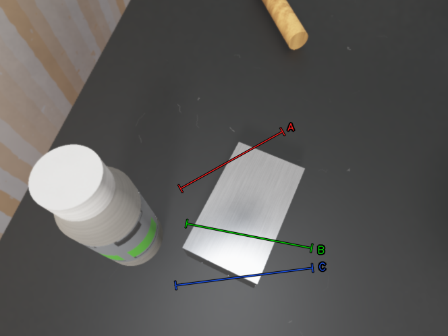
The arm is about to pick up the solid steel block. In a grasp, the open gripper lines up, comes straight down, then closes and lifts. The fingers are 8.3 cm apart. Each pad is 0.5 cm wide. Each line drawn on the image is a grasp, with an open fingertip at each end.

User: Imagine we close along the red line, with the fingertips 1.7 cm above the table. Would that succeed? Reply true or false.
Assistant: false
